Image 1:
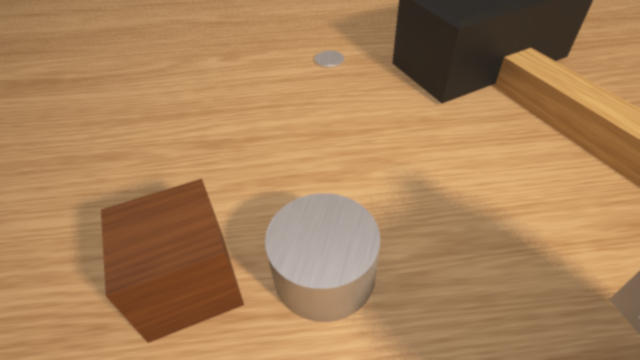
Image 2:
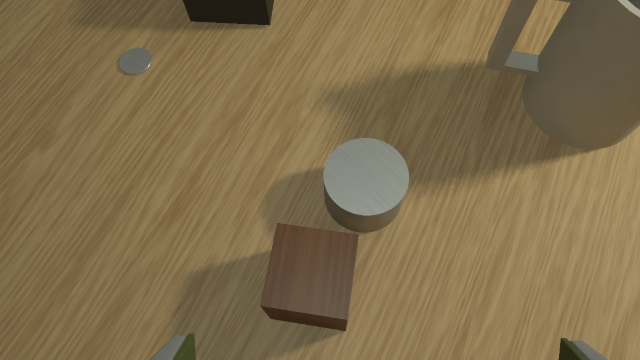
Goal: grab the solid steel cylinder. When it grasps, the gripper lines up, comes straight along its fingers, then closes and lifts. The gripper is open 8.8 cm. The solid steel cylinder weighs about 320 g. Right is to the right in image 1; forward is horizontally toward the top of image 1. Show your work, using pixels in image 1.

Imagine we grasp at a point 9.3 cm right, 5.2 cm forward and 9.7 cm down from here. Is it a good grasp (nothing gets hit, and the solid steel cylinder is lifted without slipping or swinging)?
Open fingertips: (292, 150) and (421, 303)
Their height above the table: 2.9 cm
Way in: clear.
The fingers overlap it by 0.1 cm from their tips.
They meet a corner or a slope.
That's too steep for friction to hold.
Answer: No
